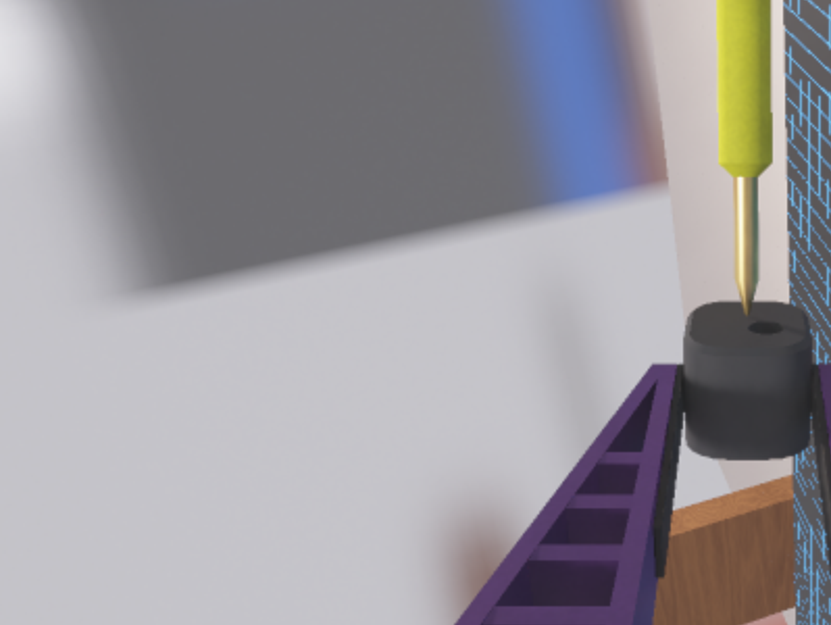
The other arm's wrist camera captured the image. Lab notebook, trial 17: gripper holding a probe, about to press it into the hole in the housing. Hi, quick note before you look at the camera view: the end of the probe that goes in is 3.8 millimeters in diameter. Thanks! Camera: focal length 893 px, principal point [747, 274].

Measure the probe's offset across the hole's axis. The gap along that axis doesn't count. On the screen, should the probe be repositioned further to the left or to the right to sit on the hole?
It should be repositioned further to the right.
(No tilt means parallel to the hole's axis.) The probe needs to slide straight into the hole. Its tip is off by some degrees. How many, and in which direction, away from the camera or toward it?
10.3 degrees, toward the camera.
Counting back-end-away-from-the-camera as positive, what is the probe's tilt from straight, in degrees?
10.3 degrees
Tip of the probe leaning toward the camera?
Yes
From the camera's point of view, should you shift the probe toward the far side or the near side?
The near side
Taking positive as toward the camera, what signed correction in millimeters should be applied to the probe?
+4.7 mm
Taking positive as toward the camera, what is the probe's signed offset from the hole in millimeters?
-4.7 mm
